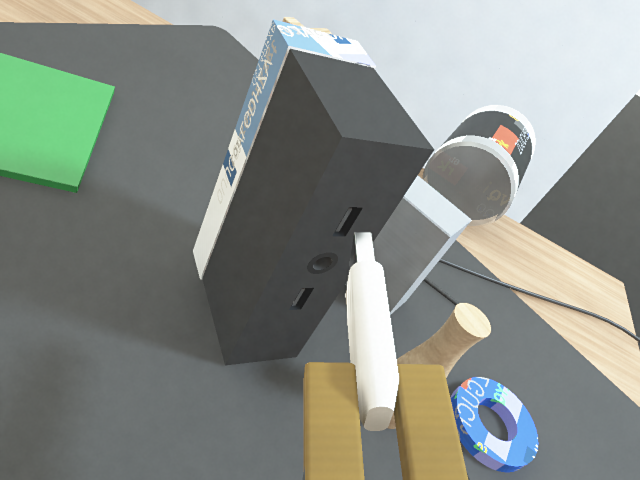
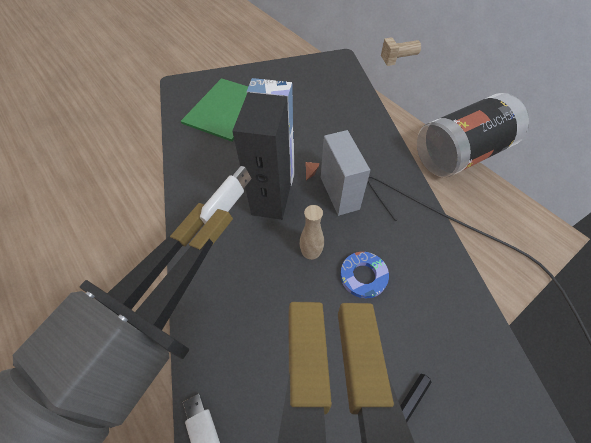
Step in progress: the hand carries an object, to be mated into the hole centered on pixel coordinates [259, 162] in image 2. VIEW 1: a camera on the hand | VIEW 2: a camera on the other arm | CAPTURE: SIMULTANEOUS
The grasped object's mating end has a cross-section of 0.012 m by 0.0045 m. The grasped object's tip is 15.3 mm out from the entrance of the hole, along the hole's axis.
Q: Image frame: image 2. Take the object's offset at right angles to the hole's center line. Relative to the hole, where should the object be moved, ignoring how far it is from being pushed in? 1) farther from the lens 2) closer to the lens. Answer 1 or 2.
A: 1

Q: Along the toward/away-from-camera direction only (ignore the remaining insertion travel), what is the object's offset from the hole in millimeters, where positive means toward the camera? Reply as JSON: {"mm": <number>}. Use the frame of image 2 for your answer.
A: {"mm": 3.5}

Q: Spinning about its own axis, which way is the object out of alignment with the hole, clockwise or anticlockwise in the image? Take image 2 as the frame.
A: It's out anticlockwise.

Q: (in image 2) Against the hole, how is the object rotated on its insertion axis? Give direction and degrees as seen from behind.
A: Anticlockwise 18.9°

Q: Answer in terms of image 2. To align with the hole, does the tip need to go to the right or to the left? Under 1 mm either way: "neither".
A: Right

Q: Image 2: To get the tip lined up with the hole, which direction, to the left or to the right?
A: Right

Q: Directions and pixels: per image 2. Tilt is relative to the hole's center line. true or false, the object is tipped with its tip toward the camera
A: true

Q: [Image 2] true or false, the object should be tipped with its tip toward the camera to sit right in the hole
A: false

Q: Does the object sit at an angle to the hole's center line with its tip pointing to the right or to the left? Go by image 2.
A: Right

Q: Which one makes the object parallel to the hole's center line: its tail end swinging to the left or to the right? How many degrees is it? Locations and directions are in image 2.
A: Right, 18.4 degrees

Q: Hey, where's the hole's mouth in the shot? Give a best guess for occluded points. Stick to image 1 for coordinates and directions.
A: (347, 222)

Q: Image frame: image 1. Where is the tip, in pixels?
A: (360, 248)

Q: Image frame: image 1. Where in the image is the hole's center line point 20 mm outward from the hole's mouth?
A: (374, 274)

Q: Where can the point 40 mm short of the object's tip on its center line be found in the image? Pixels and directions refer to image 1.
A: (374, 381)

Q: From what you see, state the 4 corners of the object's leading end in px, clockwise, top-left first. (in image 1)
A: (354, 231), (371, 232), (365, 263), (349, 262)

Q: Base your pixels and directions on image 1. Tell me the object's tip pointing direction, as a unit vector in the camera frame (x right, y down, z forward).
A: [-0.02, -0.70, 0.71]

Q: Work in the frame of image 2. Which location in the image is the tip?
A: (246, 172)

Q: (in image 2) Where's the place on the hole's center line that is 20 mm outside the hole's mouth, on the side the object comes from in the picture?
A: (253, 183)

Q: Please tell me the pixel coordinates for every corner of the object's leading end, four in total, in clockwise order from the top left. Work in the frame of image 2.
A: (240, 165), (245, 166), (251, 178), (247, 177)

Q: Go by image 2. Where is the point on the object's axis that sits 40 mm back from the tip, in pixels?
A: (212, 212)

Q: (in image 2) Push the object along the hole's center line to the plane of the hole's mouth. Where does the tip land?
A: (251, 156)

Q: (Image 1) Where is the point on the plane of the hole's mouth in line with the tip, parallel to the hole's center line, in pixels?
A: (339, 208)

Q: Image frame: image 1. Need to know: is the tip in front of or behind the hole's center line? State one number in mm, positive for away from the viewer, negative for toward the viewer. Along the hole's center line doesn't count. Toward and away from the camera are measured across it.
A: -7.7

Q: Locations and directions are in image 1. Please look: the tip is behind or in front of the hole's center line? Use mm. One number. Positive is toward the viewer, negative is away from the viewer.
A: 7.7
